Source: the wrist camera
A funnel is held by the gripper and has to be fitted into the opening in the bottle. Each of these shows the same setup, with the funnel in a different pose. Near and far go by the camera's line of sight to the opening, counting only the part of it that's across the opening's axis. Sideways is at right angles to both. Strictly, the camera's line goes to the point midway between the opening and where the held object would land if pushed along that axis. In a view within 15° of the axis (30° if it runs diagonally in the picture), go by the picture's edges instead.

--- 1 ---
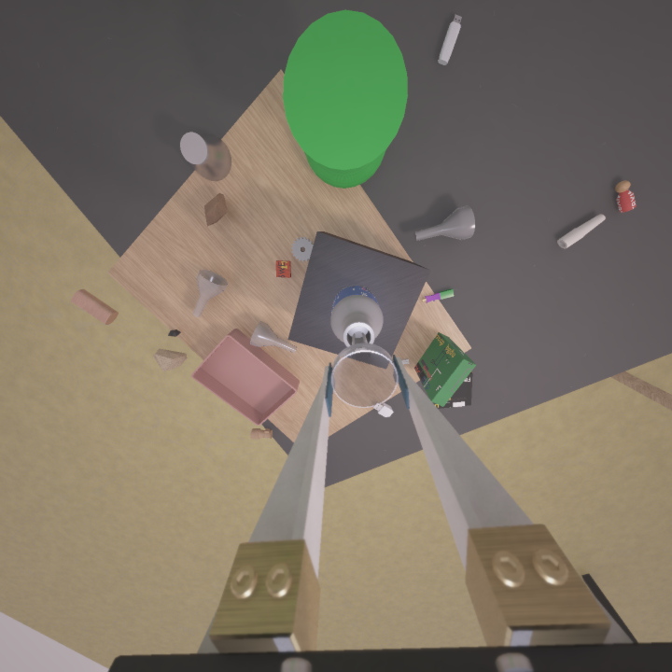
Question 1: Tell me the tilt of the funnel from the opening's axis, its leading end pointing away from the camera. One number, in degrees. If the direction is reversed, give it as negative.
0
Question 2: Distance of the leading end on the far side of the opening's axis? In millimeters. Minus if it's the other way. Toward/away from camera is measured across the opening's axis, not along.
0.0
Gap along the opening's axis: 0.1 mm

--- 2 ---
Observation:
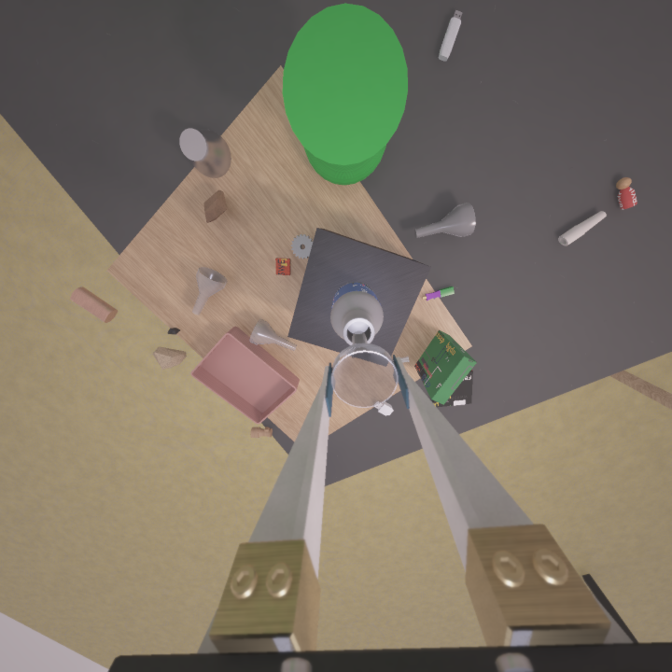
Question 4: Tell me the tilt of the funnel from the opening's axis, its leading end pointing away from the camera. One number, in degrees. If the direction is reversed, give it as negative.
0
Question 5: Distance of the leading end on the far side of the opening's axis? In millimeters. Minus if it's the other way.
3.2
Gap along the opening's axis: 0.2 mm

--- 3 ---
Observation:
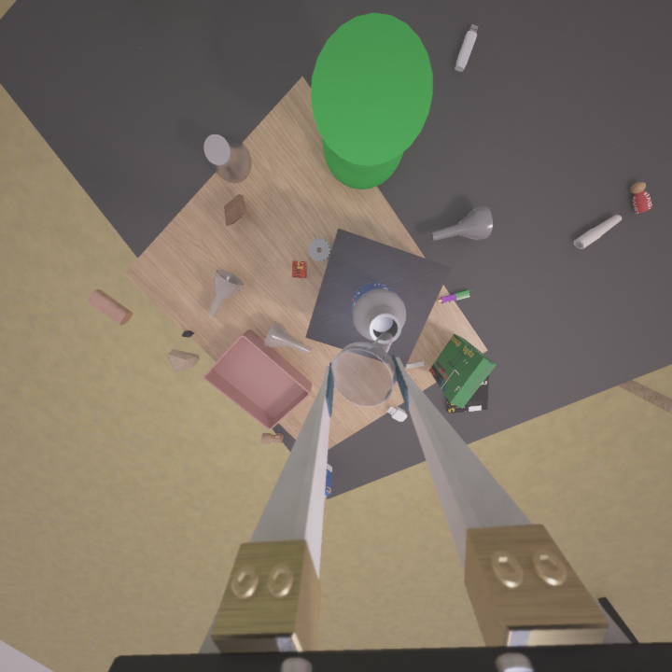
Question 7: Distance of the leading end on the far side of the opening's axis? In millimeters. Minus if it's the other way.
6.0
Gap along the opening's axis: 3.6 mm

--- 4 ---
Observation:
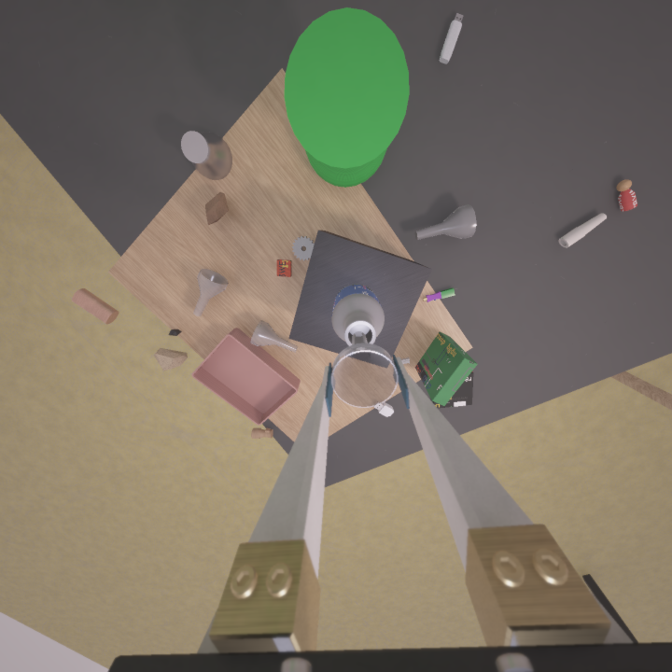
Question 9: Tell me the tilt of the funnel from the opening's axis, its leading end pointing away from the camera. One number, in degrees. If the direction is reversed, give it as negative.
0
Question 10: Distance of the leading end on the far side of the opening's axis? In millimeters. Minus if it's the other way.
1.2
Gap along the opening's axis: 0.2 mm

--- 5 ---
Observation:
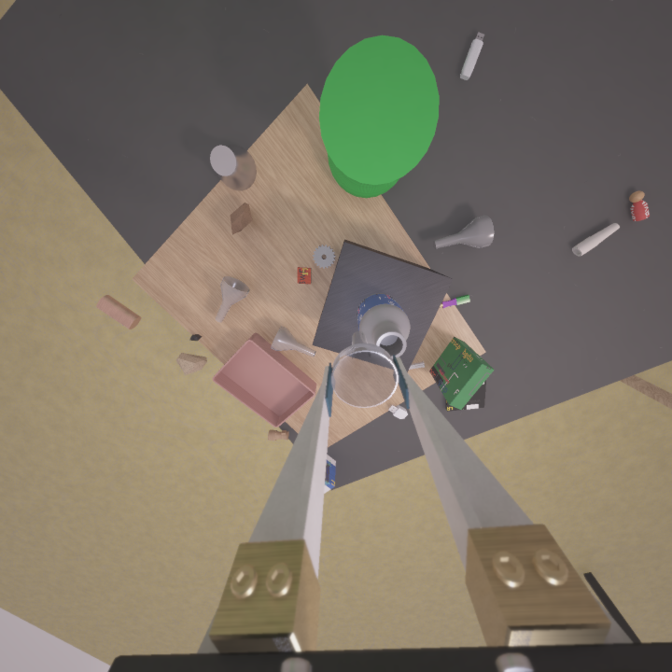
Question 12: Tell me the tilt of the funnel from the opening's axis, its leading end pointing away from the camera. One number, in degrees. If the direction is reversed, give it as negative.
0
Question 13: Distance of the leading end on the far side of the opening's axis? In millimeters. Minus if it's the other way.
-18.4
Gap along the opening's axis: 7.4 mm

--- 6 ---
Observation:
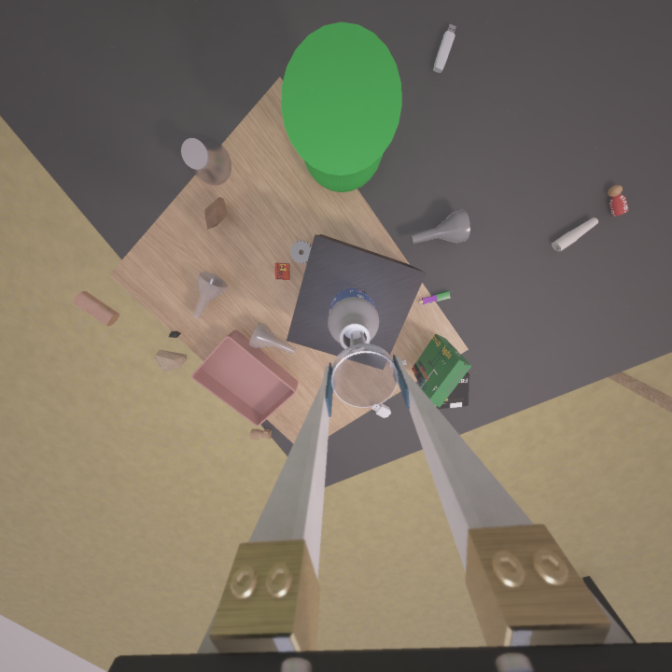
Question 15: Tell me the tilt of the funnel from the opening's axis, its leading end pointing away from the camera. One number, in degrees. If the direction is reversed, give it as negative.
-2
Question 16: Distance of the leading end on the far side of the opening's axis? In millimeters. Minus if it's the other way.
-3.5
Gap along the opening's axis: 4.5 mm

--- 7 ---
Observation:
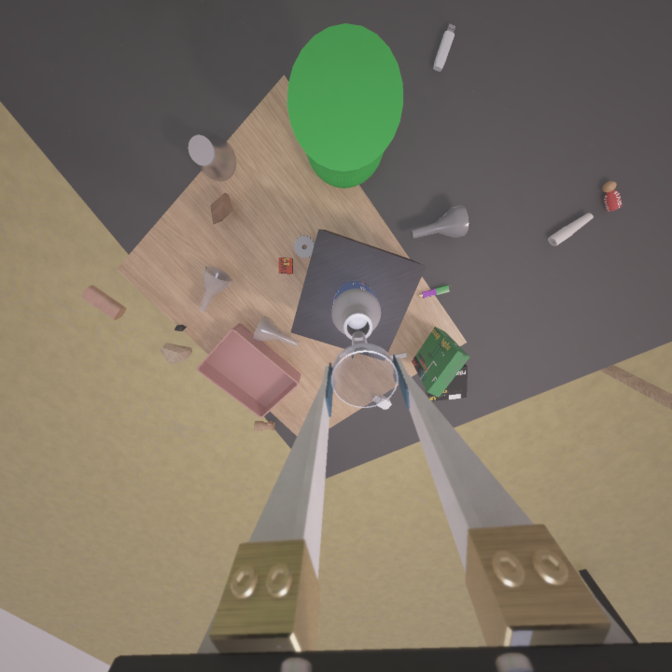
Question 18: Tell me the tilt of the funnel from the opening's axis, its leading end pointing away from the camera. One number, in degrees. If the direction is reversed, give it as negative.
0
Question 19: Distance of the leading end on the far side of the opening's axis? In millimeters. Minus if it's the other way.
1.5
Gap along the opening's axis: 17.6 mm

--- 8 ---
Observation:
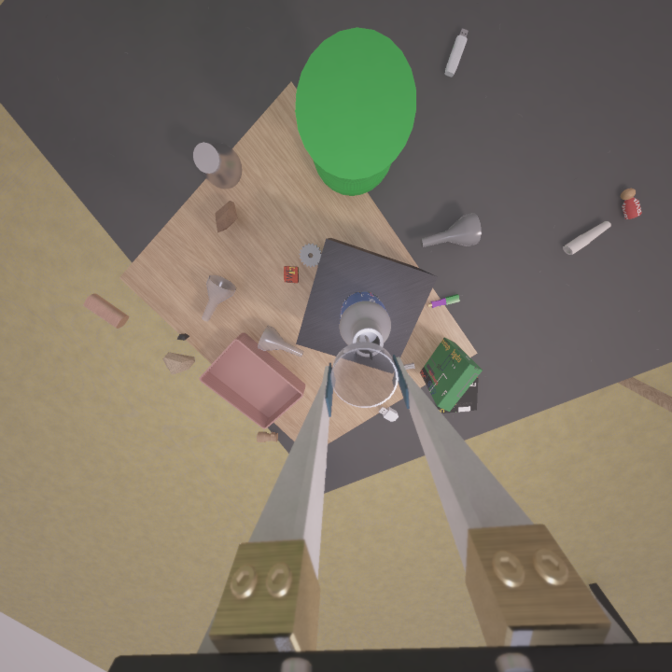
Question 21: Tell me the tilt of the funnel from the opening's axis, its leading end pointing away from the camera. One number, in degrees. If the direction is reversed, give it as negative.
3
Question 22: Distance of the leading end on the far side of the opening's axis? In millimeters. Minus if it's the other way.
-3.8
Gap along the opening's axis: 2.6 mm
